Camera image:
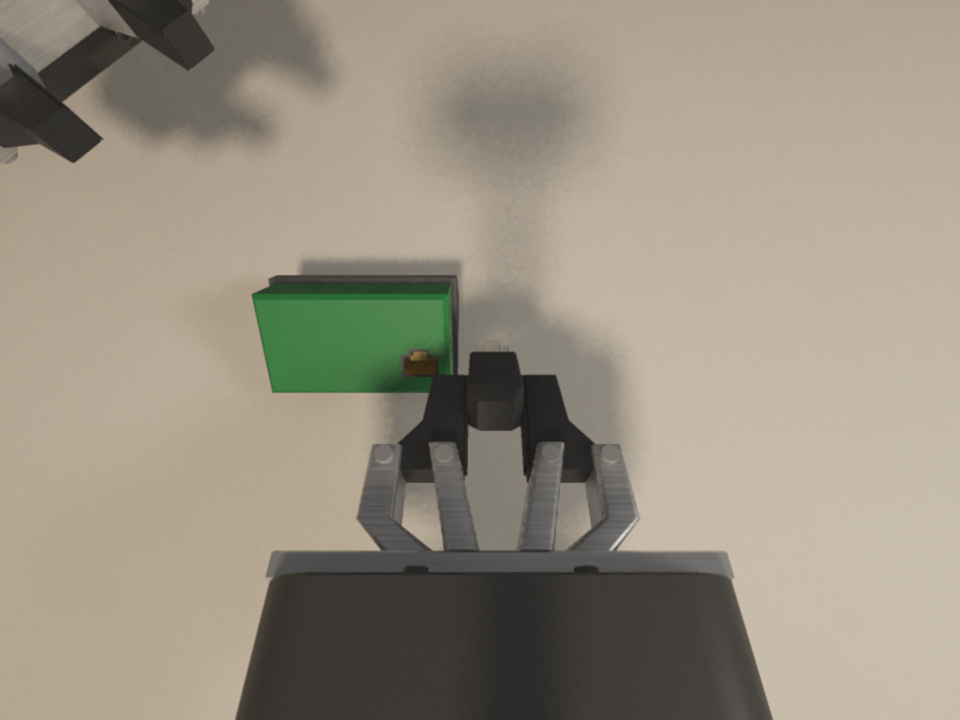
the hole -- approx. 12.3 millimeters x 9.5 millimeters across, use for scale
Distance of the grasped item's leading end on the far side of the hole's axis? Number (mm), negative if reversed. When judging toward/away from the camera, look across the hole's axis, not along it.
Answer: -12.4

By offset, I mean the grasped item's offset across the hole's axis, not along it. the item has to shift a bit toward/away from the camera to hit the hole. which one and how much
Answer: away, 12.4 mm

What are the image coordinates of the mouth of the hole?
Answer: x=419, y=365

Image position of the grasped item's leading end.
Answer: x=491, y=353

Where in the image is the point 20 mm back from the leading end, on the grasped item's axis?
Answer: x=493, y=376

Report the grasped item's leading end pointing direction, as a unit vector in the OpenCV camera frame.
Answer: [0.00, -0.39, 0.92]

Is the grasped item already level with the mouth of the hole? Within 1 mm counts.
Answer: no

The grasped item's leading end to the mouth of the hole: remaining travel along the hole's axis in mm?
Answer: 8.2 mm

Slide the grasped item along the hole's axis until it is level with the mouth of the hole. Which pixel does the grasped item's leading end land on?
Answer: x=491, y=346

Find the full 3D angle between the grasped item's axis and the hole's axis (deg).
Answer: 0
